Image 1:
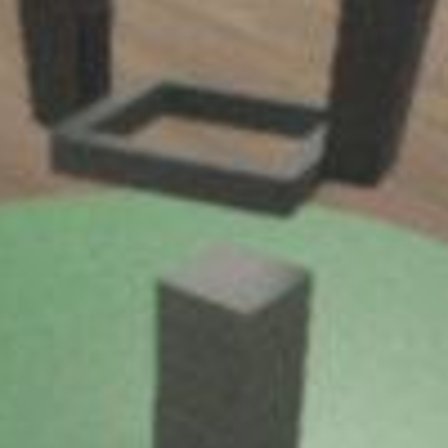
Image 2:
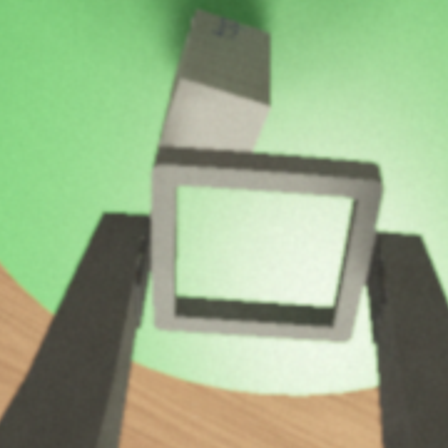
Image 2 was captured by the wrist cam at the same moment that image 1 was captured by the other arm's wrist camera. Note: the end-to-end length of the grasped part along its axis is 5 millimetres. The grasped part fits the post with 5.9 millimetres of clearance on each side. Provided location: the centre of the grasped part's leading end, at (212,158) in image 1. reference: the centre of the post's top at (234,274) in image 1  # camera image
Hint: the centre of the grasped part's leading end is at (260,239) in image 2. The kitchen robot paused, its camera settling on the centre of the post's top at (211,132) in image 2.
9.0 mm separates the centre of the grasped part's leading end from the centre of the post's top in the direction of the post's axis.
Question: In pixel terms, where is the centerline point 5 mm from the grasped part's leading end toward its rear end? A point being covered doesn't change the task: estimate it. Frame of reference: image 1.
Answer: (214,122)
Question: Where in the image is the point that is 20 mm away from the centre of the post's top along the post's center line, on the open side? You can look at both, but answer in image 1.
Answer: (241,128)
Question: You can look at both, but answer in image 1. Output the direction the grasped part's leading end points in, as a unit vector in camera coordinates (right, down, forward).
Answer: [-0.05, 0.90, 0.44]
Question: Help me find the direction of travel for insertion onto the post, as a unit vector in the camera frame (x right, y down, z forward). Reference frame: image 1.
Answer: [-0.02, 0.87, 0.50]
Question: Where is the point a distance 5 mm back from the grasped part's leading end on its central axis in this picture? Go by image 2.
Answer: (260,260)
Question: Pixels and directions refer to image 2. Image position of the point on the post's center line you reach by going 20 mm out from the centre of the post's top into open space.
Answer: (203,199)
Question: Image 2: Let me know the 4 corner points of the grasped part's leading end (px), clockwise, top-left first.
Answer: (155,144), (382,160), (349,321), (156,308)
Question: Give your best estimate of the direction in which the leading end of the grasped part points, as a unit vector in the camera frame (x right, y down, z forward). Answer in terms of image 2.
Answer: [0.06, -0.70, 0.71]
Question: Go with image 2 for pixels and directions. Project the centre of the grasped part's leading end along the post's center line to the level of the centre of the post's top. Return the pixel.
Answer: (261,208)
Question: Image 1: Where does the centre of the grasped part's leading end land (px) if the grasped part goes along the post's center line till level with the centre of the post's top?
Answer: (210,218)
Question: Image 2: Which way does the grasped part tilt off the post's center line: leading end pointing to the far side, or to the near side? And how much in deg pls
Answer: near side, 4.2 deg
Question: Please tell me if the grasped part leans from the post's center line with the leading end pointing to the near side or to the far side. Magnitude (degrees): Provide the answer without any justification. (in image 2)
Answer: near side, 4.2 deg
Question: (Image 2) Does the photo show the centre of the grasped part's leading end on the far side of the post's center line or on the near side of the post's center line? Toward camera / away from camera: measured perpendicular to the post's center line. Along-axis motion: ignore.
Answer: far side
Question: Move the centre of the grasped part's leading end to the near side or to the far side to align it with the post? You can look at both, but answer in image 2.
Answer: near side
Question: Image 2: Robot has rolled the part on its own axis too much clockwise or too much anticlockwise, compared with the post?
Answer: anticlockwise
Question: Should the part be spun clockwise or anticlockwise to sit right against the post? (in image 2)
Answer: clockwise
